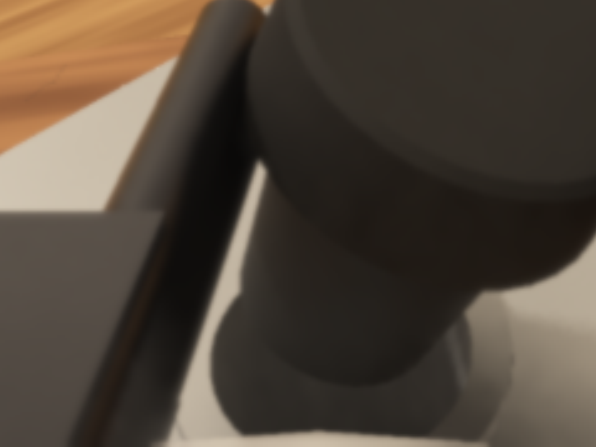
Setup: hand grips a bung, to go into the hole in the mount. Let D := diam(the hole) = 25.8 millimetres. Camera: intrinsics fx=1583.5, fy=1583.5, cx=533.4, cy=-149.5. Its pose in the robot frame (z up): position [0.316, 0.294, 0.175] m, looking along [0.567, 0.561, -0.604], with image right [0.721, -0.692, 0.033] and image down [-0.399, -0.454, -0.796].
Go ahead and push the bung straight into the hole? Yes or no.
No. Tilt the bung's top 22° left, pivoting on its lower end. Shift the bung 2 mm towards the camera. Then guide it straight in.
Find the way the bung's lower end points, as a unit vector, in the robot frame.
[-0.30, 0.22, -0.93]
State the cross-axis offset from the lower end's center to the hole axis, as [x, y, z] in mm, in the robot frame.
[-1.1, -1.5, 0.0]
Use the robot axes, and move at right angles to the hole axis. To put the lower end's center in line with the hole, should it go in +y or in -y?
-y
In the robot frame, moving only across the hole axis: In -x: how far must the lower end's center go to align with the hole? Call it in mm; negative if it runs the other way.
1
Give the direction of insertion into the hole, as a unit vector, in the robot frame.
[0.00, 0.00, -1.00]
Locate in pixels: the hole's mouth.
[341, 349]
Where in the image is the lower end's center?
[338, 296]
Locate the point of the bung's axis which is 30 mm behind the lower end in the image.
[454, 85]
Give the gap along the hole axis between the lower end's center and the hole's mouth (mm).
6 mm
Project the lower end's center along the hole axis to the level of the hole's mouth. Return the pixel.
[341, 333]
